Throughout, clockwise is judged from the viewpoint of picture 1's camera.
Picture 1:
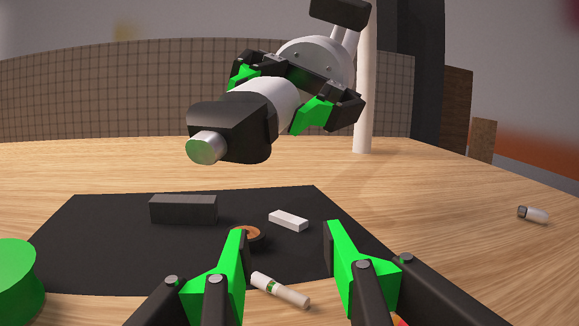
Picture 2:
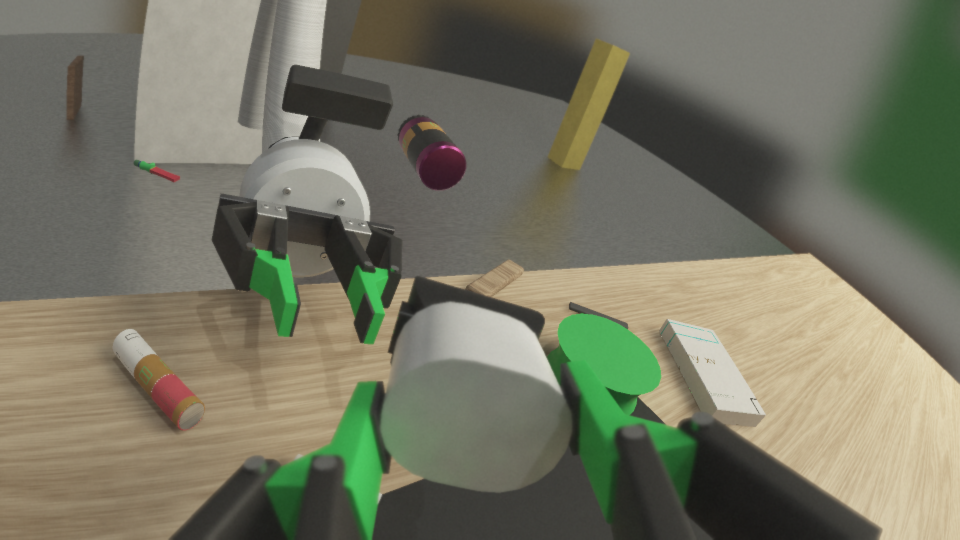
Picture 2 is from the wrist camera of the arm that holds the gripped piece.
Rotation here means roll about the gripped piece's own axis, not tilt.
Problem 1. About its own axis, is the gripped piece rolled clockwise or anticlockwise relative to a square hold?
anticlockwise
